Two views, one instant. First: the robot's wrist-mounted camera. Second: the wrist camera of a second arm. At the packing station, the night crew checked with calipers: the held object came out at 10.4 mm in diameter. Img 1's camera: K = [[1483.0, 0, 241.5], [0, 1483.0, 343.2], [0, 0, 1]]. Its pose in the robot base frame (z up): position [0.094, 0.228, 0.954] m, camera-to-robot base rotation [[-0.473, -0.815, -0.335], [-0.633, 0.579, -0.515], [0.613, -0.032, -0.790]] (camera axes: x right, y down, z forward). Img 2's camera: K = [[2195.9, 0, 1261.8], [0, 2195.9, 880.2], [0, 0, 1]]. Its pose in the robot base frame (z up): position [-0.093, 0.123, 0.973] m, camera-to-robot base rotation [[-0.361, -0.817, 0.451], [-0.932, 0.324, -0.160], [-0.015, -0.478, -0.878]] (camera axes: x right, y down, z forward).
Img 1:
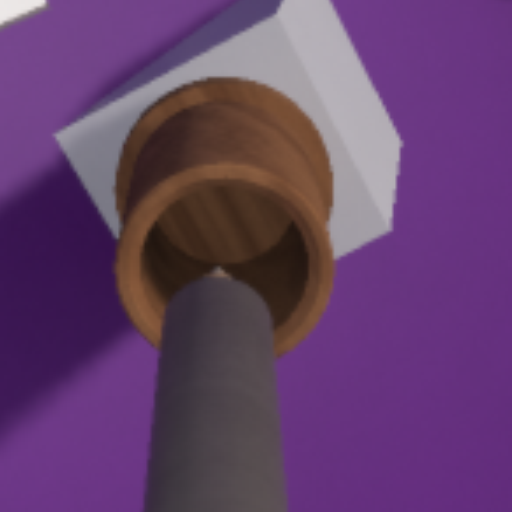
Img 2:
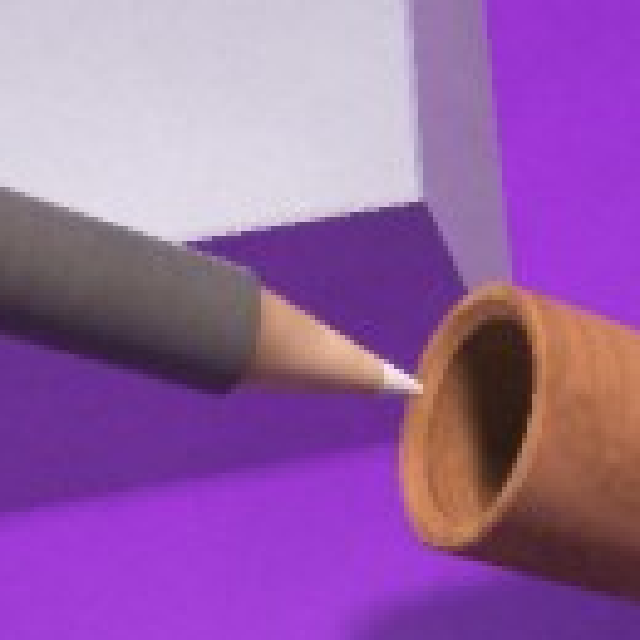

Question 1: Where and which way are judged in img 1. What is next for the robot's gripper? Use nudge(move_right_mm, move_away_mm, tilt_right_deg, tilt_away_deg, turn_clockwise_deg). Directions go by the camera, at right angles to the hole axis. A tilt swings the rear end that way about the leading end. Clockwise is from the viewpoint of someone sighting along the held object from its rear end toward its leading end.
nudge(0.7, 1.2, 0, 0, 0)
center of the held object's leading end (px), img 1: (217, 272)
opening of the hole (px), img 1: (224, 271)
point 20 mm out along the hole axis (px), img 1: (224, 341)
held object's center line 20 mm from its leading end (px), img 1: (216, 344)
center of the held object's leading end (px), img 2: (420, 391)
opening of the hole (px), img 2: (467, 416)
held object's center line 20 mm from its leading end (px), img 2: (178, 315)
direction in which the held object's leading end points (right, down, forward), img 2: [0.65, 0.13, 0.75]
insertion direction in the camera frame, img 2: [0.65, 0.13, 0.75]
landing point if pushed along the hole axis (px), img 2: (463, 404)
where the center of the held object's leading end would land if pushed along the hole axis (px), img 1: (217, 260)

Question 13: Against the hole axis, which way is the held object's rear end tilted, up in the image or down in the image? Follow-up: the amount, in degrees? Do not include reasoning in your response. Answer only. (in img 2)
0.0 degrees
